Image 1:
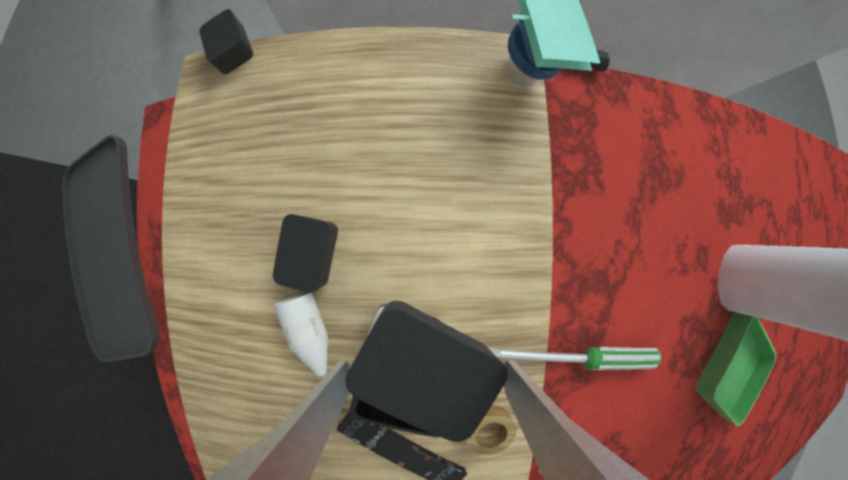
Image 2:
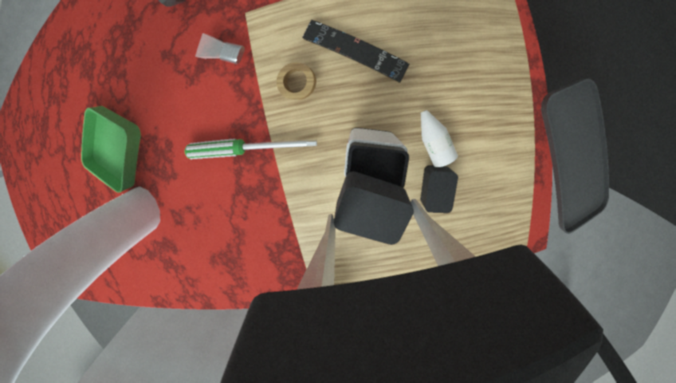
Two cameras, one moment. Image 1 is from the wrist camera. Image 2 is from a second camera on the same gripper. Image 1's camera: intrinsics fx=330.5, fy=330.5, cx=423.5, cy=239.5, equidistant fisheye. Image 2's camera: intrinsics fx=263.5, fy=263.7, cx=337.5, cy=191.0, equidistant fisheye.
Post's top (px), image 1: [404, 402]
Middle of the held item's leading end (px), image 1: [423, 358]
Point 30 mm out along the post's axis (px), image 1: [404, 447]
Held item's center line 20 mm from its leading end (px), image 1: [426, 375]
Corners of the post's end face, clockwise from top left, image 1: [362, 358], [464, 384], [443, 439], [347, 417]
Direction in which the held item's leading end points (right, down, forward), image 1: [-0.05, 0.08, 1.00]
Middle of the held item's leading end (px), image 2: [371, 199]
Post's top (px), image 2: [377, 168]
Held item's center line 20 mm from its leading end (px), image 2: [373, 213]
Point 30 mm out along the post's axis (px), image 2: [380, 182]
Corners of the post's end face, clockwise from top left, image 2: [348, 144], [410, 151], [403, 191], [344, 184]
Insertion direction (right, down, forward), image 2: [0.08, -0.33, 0.94]
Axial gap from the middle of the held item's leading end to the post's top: 2 mm
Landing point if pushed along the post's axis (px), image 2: [371, 198]
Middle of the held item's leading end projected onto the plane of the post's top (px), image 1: [423, 356]

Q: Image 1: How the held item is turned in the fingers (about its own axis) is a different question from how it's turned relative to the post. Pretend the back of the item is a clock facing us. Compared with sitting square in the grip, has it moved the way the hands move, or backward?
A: It has moved the way the hands move, 29.0°.

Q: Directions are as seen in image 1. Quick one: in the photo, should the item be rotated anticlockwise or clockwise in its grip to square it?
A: It should be rotated anticlockwise in its grip.

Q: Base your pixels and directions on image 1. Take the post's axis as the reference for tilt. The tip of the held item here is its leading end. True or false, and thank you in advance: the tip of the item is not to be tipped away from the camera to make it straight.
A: True

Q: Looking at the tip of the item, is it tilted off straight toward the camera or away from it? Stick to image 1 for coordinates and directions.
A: Away

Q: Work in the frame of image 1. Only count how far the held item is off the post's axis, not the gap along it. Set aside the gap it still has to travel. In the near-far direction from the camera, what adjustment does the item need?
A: Move it farther from the camera.

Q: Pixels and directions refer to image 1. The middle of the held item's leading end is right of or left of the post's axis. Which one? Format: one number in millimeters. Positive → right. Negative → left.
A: 8

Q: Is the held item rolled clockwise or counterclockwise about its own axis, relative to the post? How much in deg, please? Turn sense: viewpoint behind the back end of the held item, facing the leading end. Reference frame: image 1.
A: Clockwise, 13.0 degrees

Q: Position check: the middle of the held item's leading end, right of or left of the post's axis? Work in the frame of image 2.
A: Left

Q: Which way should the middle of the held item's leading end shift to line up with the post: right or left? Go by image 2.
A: Right

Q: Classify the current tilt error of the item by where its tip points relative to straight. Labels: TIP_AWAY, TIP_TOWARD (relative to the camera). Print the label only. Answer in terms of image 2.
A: TIP_TOWARD

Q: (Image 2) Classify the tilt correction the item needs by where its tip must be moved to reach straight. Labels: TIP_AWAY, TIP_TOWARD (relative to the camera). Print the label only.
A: TIP_AWAY
